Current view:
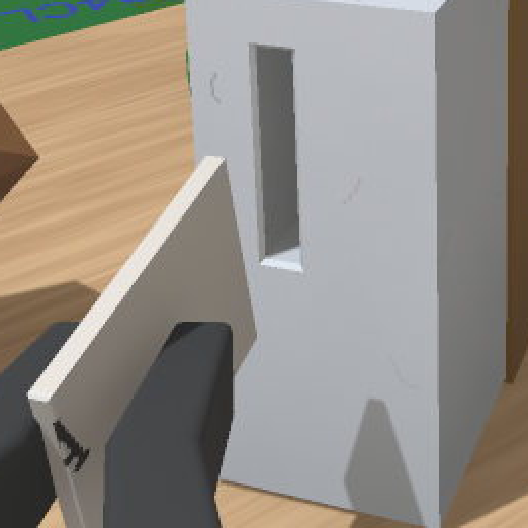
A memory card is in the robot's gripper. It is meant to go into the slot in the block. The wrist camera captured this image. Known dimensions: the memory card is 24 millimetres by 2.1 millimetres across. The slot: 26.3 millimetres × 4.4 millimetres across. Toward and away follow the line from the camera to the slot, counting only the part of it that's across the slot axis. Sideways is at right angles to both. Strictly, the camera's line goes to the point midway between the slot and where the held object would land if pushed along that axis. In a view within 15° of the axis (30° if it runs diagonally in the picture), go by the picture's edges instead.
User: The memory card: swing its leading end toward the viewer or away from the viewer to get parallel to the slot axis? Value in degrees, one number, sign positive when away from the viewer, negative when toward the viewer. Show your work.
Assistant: If it were straight, the memory card would be seen about 41° from end-on
It's seen about 49° from end-on
Its rear end leans 49 - 41 = 8° away from the viewer, so its leading end points toward the viewer
Final answer: 8

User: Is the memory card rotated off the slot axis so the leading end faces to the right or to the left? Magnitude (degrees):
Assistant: Left, 7 degrees

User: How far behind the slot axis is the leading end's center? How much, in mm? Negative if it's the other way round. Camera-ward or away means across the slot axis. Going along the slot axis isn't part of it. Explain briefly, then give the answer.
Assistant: Leading end at (233, 248), slot at (276, 159)
Gap along the axis ≈ 11.5 mm
Pushed straight in, it lands at (279, 196)
Its miss has a component of 24.5 px away from the viewer
Scale that way ≈ 7.27 px/mm
Offset = 24.5 / 7.27 = 3.4 mm
Final answer: 3.4
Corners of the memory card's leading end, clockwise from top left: (207, 153), (226, 156), (258, 335), (240, 332)
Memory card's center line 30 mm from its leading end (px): (79, 483)
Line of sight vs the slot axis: 37 degrees
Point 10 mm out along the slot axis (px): (236, 202)
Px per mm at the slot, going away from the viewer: 7.3
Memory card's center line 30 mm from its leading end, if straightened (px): (70, 431)
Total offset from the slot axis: 4.6 mm
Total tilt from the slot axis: 11 degrees
